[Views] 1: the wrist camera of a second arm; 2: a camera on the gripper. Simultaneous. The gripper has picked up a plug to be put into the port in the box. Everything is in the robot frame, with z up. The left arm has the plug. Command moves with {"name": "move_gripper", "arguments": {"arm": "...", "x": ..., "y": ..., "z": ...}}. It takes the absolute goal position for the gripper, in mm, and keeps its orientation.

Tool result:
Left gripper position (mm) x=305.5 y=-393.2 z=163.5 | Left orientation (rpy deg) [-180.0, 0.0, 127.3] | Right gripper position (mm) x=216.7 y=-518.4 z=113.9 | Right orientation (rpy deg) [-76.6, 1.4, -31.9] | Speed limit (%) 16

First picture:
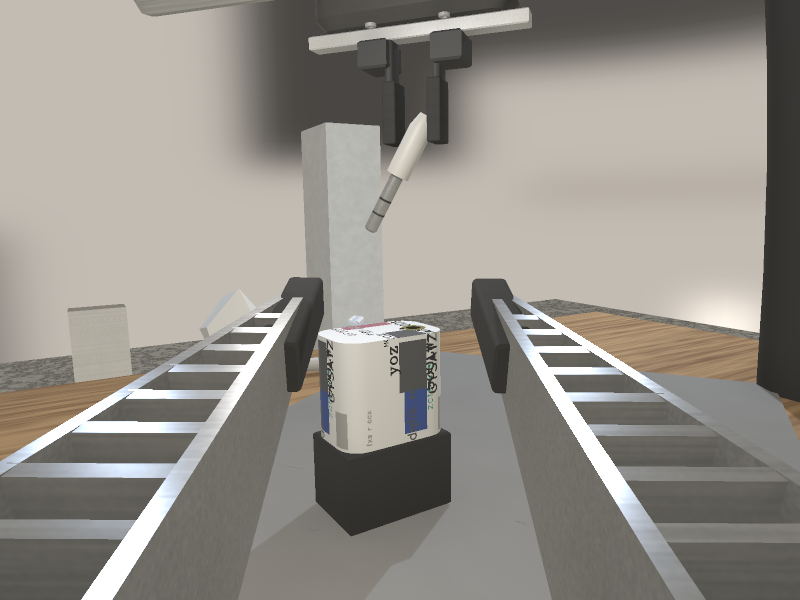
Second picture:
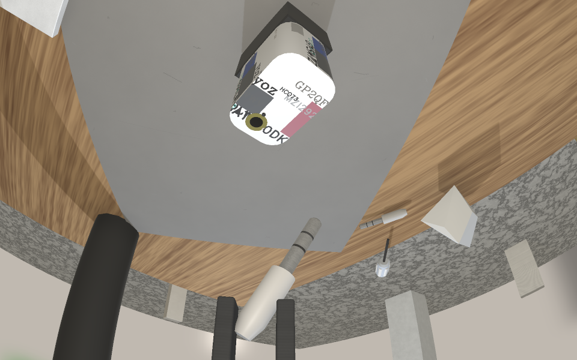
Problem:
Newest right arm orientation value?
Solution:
[-76.6, 1.4, -31.9]
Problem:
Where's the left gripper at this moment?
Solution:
x=305.5 y=-393.2 z=163.5
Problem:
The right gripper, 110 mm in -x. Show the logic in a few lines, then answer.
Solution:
Now at x=216.7 y=-518.4 z=113.9
Move by x=-110.0 y=0.0 z=0.0
x: 216.7 - 110.0 = 106.7
y: -518.4 + 0.0 = -518.4
z: 113.9 + 0.0 = 113.9
Final answer: {"name": "move_gripper", "arguments": {"arm": "right", "x": 106.7, "y": -518.4, "z": 113.9}}
